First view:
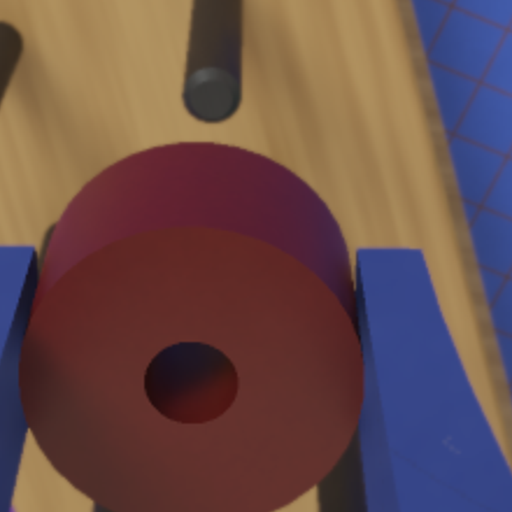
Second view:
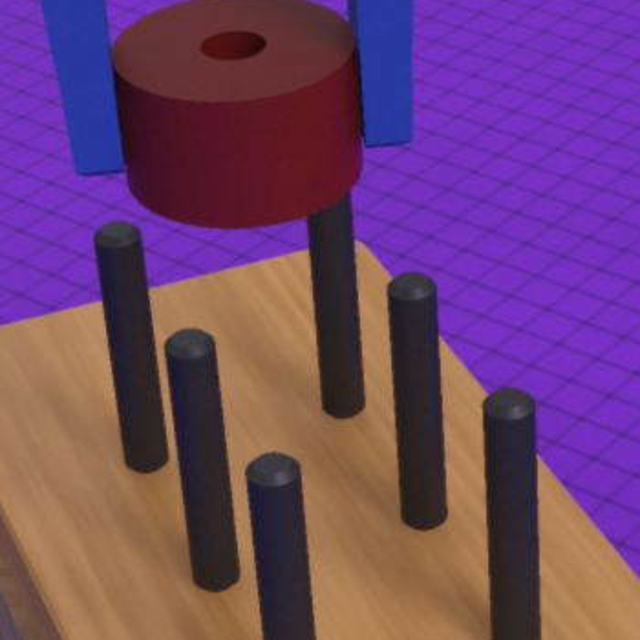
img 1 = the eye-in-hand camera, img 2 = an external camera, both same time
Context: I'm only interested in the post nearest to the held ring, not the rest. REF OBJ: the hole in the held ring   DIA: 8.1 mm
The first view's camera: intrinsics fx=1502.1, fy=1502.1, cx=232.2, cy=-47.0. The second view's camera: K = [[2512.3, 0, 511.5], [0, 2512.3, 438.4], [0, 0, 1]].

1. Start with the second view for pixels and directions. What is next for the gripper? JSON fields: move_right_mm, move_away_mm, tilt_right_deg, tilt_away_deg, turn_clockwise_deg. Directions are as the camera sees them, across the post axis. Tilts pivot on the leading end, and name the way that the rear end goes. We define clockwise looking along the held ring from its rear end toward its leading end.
{"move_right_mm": -0.2, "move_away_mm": -0.1, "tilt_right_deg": 0, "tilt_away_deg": 0, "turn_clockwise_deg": 0}
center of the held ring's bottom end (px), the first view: [198, 281]
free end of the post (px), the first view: [211, 99]
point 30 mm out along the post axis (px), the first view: [204, 209]
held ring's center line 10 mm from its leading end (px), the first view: [194, 337]
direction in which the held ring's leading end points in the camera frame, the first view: [0.01, -0.29, 0.96]
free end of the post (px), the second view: [272, 463]
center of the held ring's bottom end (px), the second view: [245, 170]
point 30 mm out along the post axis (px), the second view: [253, 273]
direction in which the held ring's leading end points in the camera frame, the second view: [0.02, 0.82, 0.57]
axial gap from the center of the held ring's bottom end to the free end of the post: 45 mm
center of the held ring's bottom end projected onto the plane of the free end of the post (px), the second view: [273, 462]
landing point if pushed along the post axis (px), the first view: [210, 100]
